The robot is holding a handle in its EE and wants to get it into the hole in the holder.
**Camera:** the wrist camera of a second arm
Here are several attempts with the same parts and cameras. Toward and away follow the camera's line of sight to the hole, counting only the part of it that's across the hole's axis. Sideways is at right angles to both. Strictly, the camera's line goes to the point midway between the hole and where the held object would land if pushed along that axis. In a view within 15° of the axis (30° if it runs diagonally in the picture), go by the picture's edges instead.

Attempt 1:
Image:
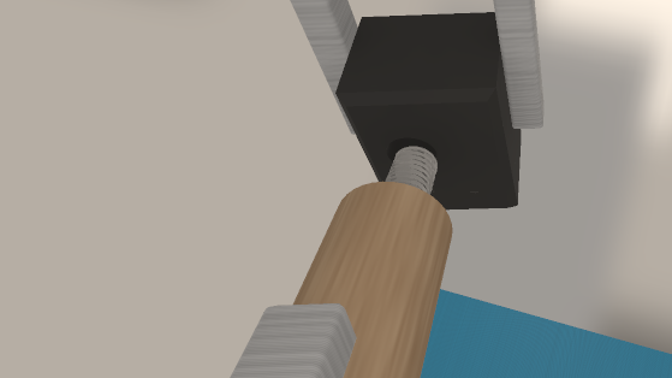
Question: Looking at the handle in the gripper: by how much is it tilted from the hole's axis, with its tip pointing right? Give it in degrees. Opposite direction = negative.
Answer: +4.7
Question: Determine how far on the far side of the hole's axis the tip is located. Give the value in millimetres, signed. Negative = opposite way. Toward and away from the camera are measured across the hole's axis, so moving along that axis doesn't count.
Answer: -0.5
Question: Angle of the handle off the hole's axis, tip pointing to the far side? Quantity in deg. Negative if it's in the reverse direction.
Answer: +14.7
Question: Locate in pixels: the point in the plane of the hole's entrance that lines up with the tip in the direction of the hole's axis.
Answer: [418, 154]

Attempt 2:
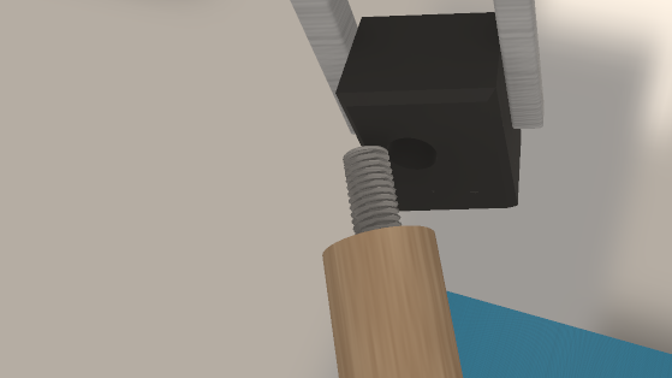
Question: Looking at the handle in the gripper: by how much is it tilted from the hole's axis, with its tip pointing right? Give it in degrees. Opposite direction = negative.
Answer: -20.6
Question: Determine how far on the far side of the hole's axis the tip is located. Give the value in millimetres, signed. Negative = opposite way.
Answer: -0.1
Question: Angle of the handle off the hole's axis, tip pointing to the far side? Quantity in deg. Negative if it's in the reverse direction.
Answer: -10.8
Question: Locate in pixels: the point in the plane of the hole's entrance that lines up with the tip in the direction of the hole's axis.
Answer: [368, 144]

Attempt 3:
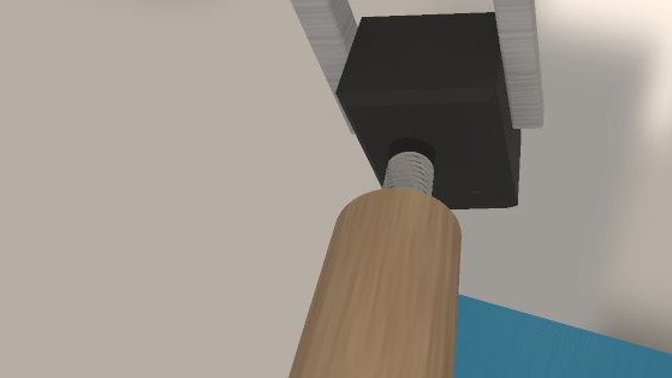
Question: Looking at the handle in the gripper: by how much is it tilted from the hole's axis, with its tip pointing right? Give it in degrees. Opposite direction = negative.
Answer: -0.9
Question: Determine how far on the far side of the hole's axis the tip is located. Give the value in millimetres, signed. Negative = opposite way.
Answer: -5.5
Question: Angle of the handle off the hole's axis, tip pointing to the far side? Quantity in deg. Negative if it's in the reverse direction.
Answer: +17.5
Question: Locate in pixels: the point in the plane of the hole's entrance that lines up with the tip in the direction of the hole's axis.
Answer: [417, 139]
